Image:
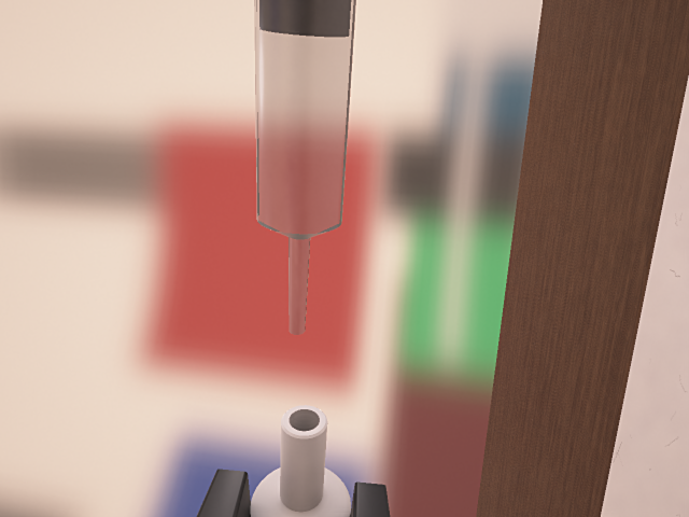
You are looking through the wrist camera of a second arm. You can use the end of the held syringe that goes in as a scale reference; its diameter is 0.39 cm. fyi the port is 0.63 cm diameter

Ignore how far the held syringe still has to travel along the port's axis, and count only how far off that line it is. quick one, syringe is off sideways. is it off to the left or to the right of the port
to the left

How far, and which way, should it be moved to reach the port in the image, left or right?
2.1 mm right

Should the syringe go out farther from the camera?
No
